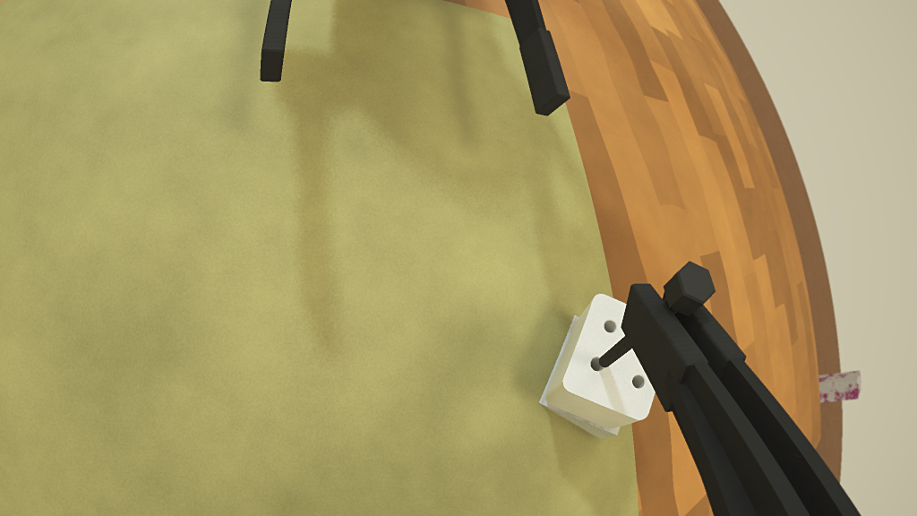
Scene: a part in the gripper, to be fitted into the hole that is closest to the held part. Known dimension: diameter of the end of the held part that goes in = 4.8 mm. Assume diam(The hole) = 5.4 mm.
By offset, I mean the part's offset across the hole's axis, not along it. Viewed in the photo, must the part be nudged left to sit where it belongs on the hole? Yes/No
Yes

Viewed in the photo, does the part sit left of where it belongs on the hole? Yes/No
No
